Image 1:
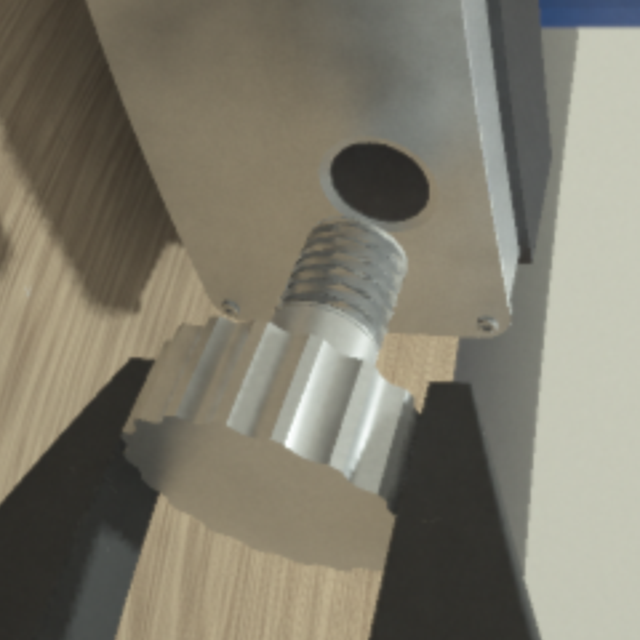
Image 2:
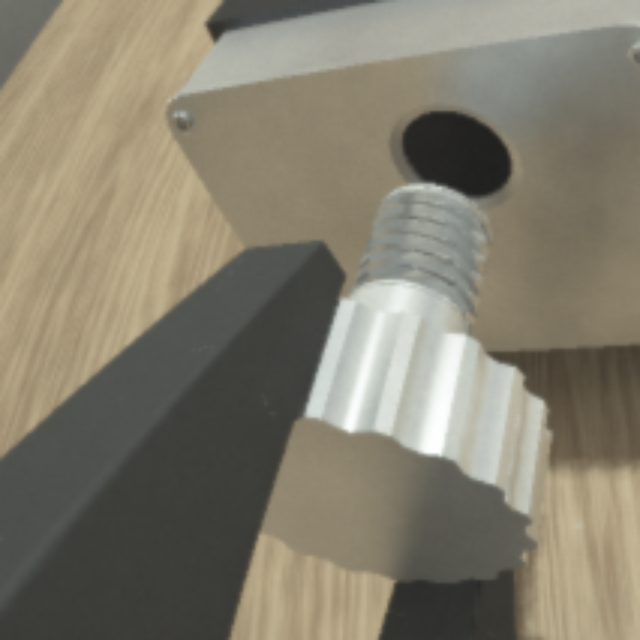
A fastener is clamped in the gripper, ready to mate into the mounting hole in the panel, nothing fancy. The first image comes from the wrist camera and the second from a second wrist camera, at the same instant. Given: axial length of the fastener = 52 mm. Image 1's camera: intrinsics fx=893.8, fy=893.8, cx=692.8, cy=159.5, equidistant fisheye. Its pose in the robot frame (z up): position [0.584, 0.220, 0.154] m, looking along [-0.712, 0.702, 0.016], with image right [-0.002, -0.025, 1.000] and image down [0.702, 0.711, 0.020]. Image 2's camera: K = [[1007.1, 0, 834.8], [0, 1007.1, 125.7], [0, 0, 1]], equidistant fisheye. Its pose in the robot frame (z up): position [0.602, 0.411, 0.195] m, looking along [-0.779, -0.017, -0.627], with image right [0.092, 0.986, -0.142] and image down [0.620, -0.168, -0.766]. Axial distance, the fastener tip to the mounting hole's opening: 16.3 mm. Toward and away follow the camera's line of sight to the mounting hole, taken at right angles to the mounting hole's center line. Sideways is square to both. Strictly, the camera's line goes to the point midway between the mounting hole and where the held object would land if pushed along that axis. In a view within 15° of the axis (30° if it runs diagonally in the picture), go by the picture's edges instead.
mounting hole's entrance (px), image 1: (378, 186)

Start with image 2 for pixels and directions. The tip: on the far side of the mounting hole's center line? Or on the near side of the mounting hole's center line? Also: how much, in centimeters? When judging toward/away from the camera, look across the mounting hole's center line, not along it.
near side, 0.12 cm

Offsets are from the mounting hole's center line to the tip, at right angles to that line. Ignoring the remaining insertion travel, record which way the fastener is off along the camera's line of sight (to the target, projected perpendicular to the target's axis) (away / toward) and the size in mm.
Toward, 1.2 mm
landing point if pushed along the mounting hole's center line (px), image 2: (462, 158)
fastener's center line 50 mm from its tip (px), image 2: (364, 498)
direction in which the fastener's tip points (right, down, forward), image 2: [-0.05, -0.67, 0.74]
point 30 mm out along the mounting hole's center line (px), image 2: (403, 288)
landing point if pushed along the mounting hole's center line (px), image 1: (380, 192)

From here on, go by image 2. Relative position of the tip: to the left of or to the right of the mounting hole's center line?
right

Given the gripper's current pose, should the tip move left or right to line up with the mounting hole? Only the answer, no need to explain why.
left
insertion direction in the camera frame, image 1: [0.00, -0.63, 0.77]
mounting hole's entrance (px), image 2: (454, 159)
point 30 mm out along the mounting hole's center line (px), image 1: (334, 301)

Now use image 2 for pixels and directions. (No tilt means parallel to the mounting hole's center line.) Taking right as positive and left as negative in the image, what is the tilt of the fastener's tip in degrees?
-4°

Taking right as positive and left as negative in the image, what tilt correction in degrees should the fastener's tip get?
4°
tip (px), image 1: (358, 251)
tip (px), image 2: (436, 223)
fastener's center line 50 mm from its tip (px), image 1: (269, 492)

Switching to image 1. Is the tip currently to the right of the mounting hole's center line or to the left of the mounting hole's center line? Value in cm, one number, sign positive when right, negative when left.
0.09
